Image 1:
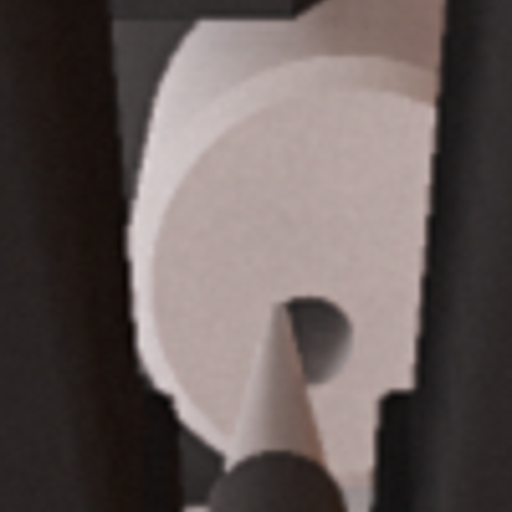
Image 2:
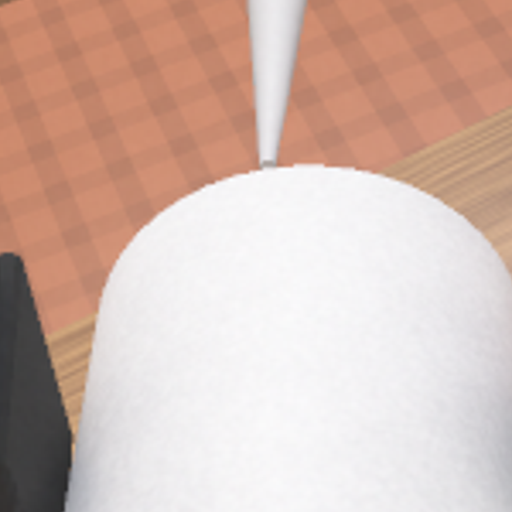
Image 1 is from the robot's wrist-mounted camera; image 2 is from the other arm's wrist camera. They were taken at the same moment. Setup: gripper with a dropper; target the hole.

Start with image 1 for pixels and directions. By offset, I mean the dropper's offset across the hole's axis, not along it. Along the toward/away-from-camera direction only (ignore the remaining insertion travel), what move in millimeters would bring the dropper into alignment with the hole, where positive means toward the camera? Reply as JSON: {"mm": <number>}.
{"mm": -9}

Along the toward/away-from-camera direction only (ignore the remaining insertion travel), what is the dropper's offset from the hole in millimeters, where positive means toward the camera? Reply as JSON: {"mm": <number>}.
{"mm": 9}
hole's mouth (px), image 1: [307, 341]
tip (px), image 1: [277, 312]
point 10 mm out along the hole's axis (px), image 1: [309, 377]
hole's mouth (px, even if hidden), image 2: [358, 303]
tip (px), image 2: [267, 166]
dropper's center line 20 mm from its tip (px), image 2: [273, 67]
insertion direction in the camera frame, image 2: [-0.04, 0.74, -0.67]
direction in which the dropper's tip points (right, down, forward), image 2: [-0.04, 0.74, -0.67]
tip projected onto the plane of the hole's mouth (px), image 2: [260, 284]
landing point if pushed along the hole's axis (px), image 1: [277, 245]
